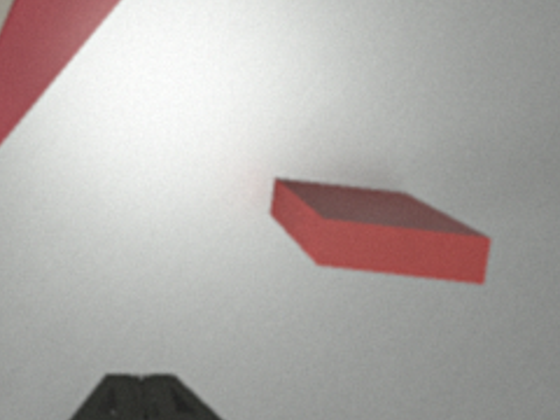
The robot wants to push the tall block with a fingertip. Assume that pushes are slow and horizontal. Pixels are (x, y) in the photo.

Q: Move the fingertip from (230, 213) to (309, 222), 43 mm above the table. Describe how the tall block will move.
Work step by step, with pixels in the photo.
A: In the photo, it goes mostly right.
The center of mass is at (366, 224). Projected to the push's height, it's at (374, 230).
The push's line passes through the center of mass.
Pushing right, through the center of mass, slides it with almost no turn.
Answer: It slides along with almost no turn.
